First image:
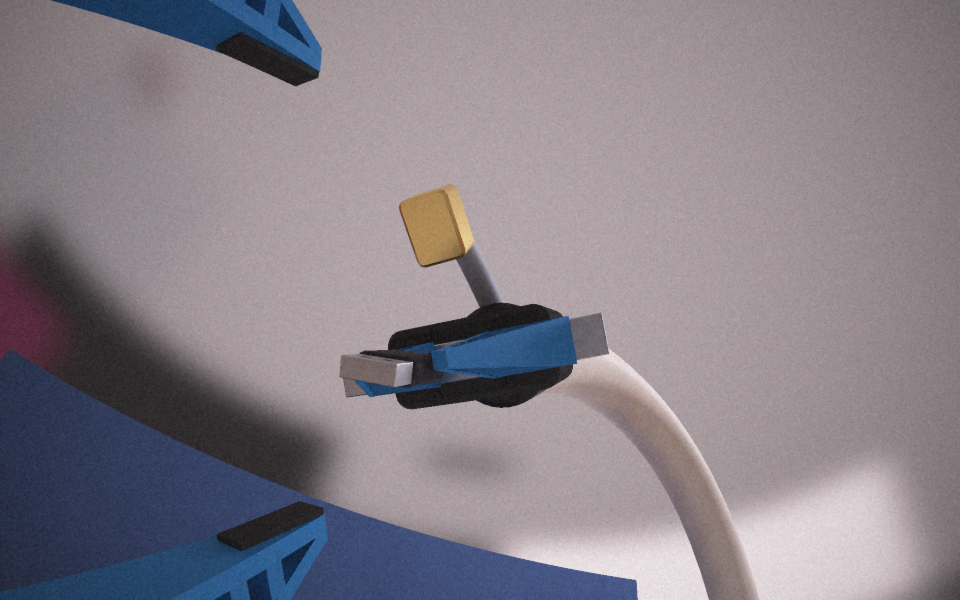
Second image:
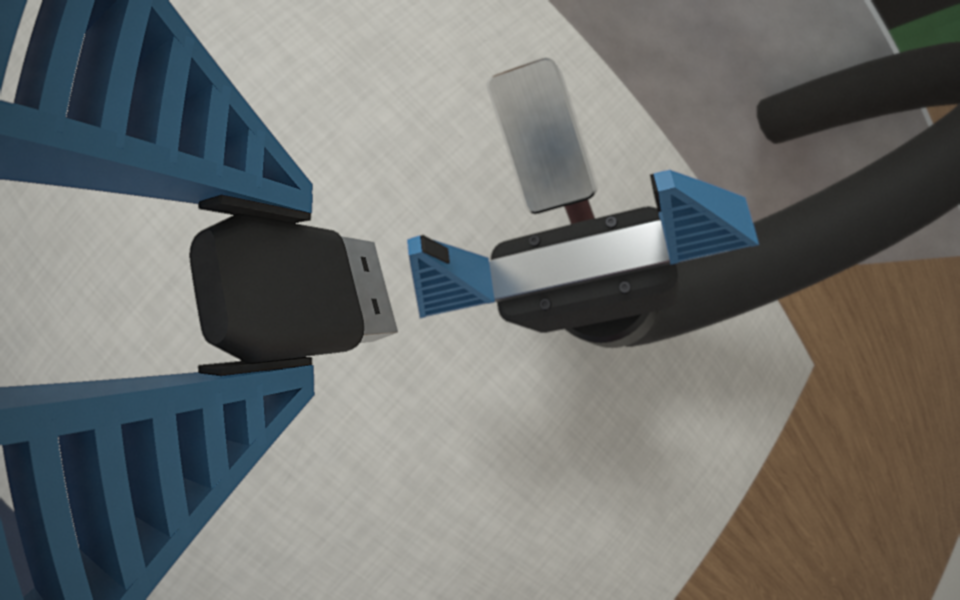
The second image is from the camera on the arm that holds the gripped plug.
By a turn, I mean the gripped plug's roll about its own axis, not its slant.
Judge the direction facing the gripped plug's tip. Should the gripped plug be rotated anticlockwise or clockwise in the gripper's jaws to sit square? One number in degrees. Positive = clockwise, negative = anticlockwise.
-17

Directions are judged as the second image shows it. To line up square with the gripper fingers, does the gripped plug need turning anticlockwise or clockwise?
Clockwise

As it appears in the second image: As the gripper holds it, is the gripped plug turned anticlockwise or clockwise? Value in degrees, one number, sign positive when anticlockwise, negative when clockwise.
17

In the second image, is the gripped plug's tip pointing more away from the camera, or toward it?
Away
